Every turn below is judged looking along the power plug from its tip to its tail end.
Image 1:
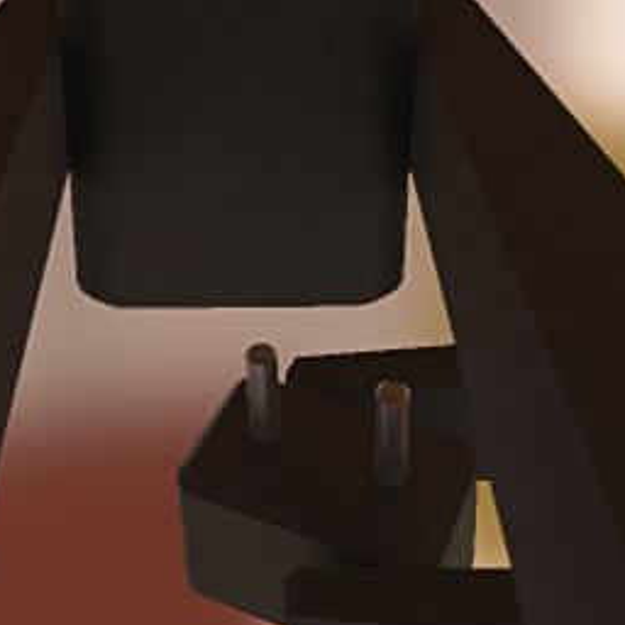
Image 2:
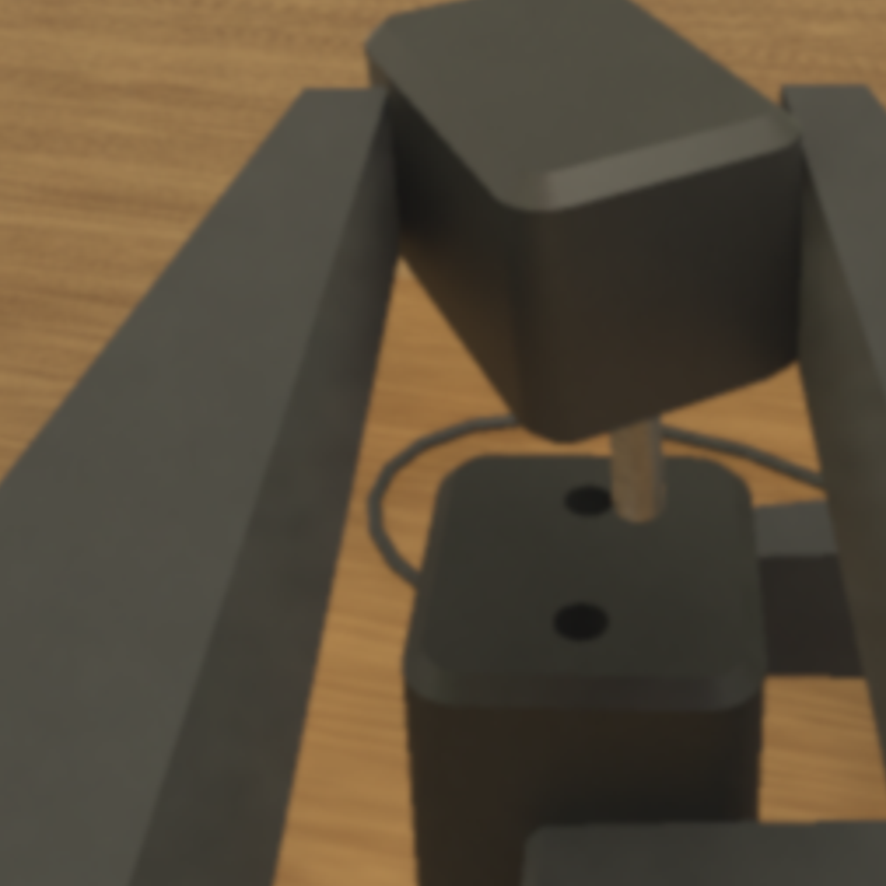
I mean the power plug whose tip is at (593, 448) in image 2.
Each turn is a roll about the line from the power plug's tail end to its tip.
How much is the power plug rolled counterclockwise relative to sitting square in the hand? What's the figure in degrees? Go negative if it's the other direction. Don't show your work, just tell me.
-24
